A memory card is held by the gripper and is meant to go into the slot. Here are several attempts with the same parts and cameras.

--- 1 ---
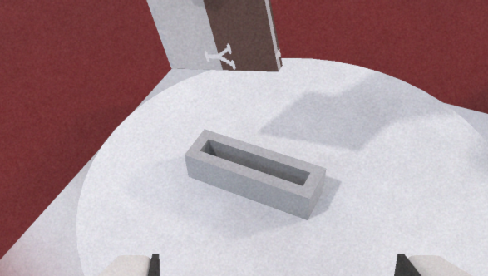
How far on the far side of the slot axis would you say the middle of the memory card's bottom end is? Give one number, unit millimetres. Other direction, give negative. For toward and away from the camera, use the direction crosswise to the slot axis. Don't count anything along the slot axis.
3.1

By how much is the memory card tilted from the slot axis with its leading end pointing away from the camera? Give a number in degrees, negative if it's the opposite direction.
-6
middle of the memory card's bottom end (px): (224, 67)
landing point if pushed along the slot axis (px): (230, 152)

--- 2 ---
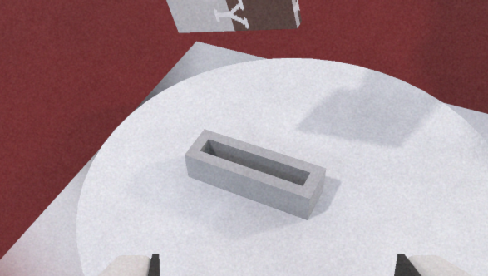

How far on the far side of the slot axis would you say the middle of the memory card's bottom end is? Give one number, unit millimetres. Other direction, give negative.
-0.2

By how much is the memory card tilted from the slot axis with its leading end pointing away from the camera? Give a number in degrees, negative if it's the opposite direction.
-6
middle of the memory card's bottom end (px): (236, 28)
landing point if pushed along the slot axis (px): (242, 162)

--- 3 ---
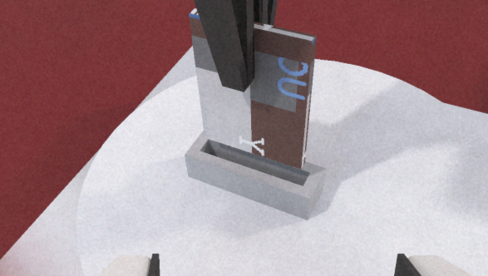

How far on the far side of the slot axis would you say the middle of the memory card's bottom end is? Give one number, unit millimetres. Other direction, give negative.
0.0

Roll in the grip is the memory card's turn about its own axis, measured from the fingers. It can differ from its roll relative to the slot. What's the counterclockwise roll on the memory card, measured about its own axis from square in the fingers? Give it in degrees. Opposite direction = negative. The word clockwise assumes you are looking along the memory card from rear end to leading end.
0

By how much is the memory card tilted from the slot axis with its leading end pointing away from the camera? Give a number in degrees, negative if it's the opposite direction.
0
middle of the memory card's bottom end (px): (253, 150)
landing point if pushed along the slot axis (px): (253, 161)

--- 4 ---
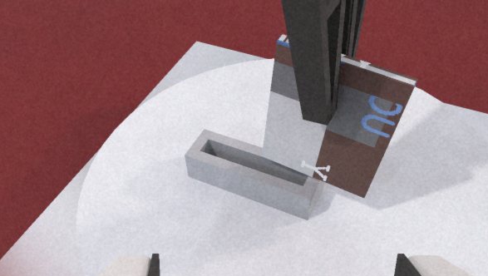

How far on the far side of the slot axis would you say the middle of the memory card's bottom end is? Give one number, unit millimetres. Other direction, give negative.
-4.5

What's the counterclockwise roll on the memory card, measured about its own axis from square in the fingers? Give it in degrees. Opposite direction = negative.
0

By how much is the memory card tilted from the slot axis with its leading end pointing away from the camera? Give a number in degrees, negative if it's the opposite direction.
4
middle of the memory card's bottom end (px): (313, 173)
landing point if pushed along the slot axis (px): (312, 178)

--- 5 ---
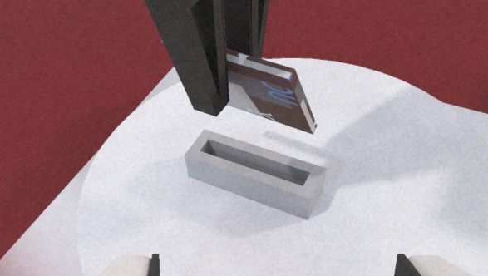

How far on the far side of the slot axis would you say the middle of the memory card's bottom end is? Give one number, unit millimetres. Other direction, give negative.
5.6

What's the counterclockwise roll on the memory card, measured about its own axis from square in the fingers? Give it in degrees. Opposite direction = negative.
1

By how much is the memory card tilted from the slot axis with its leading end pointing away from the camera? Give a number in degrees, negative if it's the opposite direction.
30
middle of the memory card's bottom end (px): (264, 113)
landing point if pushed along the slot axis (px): (264, 143)

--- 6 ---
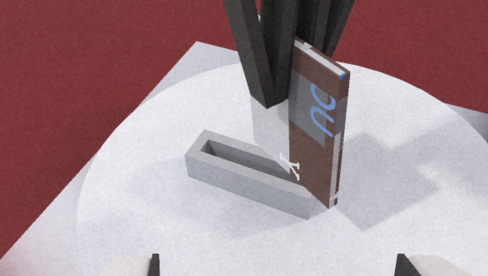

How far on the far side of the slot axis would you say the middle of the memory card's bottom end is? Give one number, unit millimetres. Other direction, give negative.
-9.3

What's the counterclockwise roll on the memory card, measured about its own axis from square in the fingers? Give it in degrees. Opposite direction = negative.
0

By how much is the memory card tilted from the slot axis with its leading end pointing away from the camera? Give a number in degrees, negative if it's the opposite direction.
1
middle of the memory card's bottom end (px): (293, 171)
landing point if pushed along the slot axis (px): (291, 193)

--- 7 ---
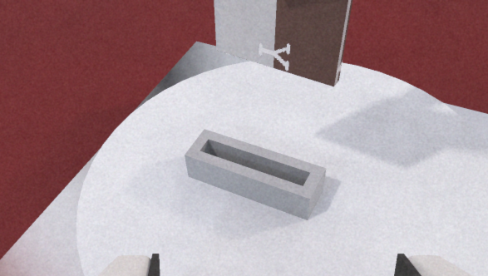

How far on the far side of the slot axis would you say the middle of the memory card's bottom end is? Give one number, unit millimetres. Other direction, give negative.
-2.3

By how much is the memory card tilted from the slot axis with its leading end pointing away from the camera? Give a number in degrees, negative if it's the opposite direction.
-2
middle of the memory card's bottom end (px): (274, 65)
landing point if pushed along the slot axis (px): (272, 168)

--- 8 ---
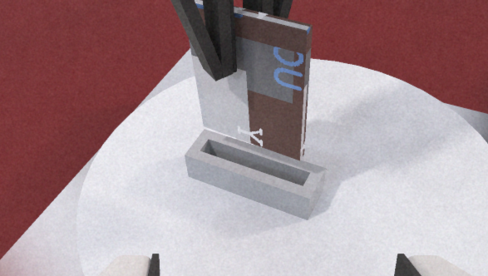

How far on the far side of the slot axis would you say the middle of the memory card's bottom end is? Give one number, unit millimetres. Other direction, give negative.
0.1

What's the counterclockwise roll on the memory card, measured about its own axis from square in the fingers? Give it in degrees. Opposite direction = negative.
28

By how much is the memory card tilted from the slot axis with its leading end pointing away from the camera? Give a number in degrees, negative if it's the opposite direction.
2
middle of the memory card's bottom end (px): (252, 140)
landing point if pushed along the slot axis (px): (252, 161)
